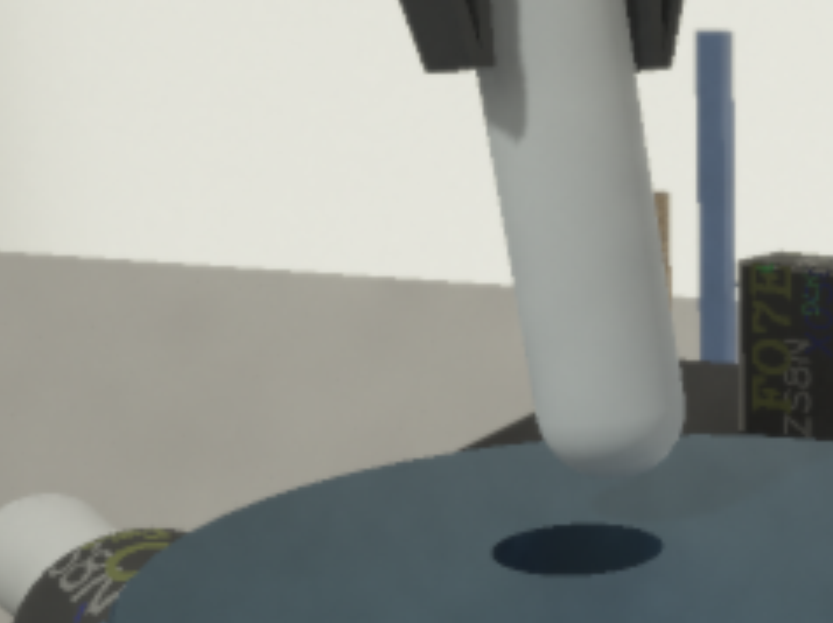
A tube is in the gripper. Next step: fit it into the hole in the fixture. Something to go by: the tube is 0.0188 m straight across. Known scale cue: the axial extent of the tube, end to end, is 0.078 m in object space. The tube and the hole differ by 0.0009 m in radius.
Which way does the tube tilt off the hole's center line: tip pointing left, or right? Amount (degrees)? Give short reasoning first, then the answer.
Tip at [622, 476]
50 mm back along its center line: [559, 86]
If it were straight, that would be at [610, 85]
The difference has a component of 51.1 px left
At about 8.42 px/mm, that's 51.1 / 8.42 = 6.1 mm
Its top leans asin(6.1 / 50) = 7° that way, so its tip points right
Answer: 7° right

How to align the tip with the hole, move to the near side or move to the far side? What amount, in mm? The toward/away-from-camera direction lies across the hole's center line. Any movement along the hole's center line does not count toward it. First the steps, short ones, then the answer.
Tip at [622, 476], hole at [578, 548]
Gap along the axis ≈ 5.6 mm
Pushed straight in, it lands at [623, 516]
Its miss has a component of 30.0 px to the far side
Scale that way ≈ 2.36 px/mm
Offset = 30.0 / 2.36 = 12.7 mm
Answer: 12.7 mm to the near side
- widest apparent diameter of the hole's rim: 172 px
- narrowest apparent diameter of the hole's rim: 52 px
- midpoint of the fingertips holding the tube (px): [549, 71]
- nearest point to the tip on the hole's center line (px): [576, 505]
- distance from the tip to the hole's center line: 14.0 mm
